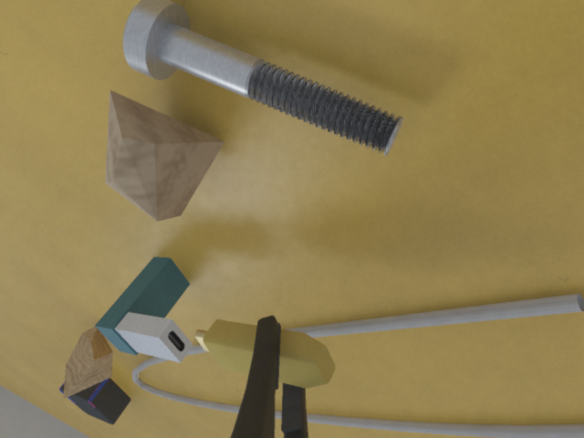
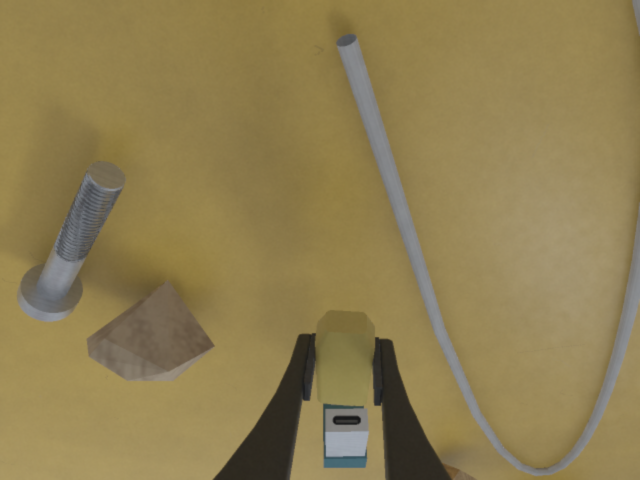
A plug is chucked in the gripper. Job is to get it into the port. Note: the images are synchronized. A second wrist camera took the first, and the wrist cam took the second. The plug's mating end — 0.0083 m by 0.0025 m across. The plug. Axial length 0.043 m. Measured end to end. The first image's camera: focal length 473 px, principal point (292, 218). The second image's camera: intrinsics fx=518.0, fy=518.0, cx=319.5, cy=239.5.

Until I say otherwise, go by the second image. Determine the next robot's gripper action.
Roll the plug 5° anticlockwise, as seen from its tail end. Shift the plug 1.8 mm to the right and 0.9 mm nearer to the camera. Then guide it straight in.
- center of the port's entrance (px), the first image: (176, 341)
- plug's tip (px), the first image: (201, 340)
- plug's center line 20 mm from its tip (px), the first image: (253, 350)
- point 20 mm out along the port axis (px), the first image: (223, 350)
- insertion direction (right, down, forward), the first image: [-0.81, 0.01, 0.58]
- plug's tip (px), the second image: (341, 401)
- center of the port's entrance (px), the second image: (346, 420)
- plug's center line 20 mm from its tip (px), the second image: (343, 369)
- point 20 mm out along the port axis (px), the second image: (348, 392)
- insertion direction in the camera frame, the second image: [0.01, 0.64, 0.76]
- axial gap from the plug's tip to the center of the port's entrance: 11.6 mm
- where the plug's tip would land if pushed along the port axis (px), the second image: (341, 416)
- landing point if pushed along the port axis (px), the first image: (175, 335)

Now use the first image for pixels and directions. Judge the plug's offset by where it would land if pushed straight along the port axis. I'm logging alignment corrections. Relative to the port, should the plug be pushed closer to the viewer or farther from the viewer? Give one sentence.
It should be pushed farther from the viewer.

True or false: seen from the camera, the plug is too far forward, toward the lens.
True
